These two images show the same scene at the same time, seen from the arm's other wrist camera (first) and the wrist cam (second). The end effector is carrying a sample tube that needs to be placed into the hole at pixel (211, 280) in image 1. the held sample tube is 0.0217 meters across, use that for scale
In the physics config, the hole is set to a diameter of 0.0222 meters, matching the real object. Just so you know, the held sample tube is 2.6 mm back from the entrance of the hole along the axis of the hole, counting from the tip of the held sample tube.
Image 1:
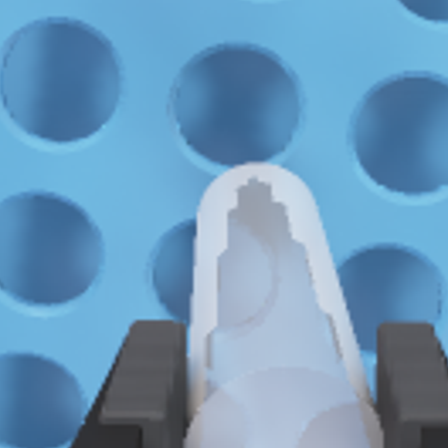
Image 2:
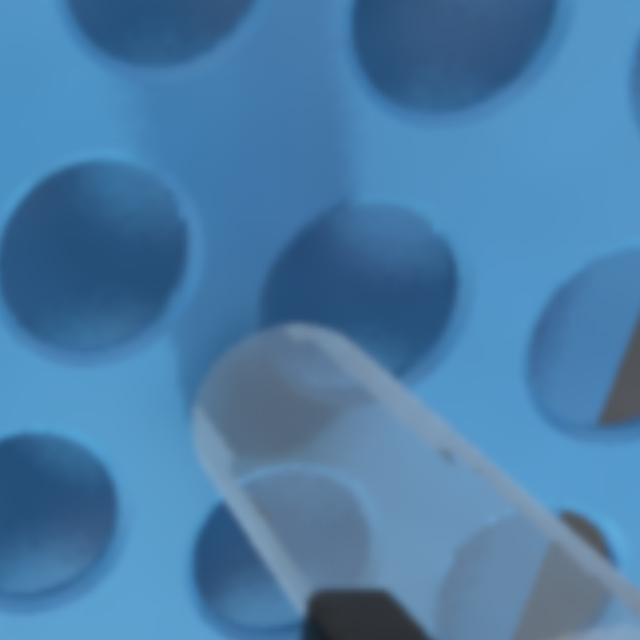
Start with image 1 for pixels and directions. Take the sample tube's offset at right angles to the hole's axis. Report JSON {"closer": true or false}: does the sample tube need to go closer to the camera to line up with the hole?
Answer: {"closer": false}
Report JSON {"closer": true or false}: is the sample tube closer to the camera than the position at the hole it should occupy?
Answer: {"closer": true}
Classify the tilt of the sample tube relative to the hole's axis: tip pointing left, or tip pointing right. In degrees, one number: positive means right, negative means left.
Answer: -3
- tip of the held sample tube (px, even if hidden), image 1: [257, 219]
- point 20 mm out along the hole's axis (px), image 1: [204, 318]
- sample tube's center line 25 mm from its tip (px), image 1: [262, 264]
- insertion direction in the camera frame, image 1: [0.01, -0.31, 0.95]
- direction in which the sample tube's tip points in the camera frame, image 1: [-0.05, -0.33, 0.94]
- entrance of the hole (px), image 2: [366, 303]
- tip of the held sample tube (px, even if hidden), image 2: [283, 413]
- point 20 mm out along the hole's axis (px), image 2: [429, 346]
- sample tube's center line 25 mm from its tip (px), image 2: [340, 479]
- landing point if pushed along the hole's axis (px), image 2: [277, 407]
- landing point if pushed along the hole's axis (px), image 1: [257, 216]
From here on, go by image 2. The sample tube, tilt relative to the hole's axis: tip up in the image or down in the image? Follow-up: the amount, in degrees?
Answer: 1° down
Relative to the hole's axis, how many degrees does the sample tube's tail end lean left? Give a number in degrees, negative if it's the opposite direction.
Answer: +3
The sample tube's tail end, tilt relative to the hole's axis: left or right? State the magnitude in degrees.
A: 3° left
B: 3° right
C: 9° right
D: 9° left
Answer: A
